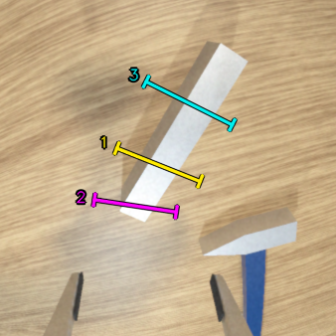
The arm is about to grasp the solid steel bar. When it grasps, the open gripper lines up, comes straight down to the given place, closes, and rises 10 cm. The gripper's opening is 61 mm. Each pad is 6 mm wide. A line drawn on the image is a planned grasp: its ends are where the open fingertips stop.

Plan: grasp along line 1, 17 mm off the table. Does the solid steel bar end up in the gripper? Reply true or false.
true
